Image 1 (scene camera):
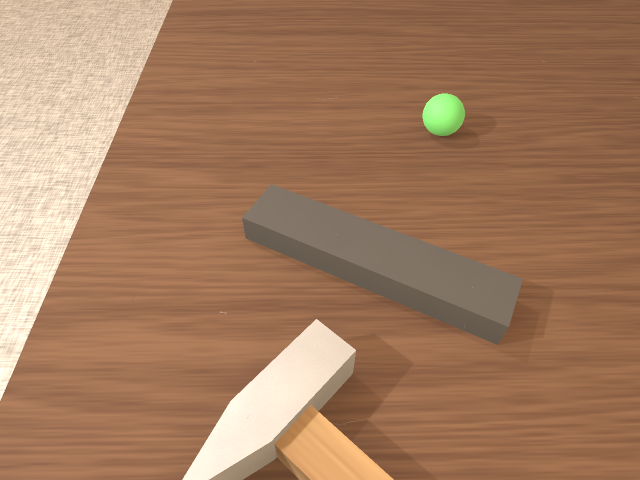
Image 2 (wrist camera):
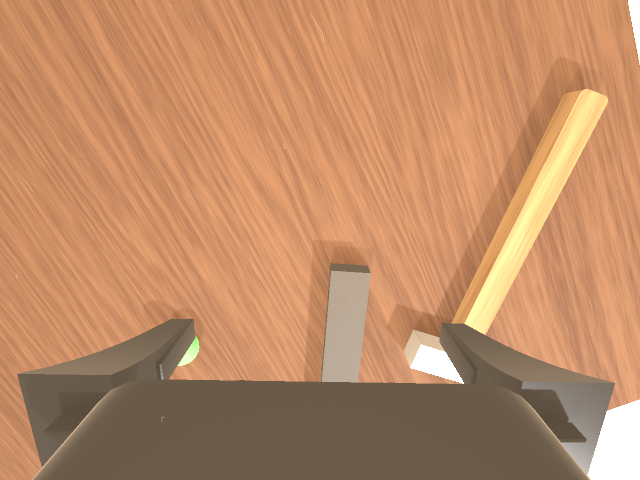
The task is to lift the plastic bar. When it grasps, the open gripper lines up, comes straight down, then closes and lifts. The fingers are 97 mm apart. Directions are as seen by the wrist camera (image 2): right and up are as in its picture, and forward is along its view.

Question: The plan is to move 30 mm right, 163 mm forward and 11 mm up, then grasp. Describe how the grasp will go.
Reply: It's held firmly, and lifts cleanly.

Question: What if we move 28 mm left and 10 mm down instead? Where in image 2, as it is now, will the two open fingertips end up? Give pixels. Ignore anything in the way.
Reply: (124, 353) and (369, 357)

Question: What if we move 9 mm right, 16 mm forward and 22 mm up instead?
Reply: (229, 269) and (448, 272)

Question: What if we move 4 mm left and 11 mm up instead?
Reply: (184, 301) and (429, 305)

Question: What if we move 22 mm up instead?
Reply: (194, 272) and (440, 276)

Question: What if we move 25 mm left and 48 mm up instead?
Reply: (132, 206) and (377, 210)

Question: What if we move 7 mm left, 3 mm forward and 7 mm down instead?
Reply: (181, 343) and (421, 347)

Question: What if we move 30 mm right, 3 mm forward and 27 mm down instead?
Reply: (271, 392) and (511, 396)
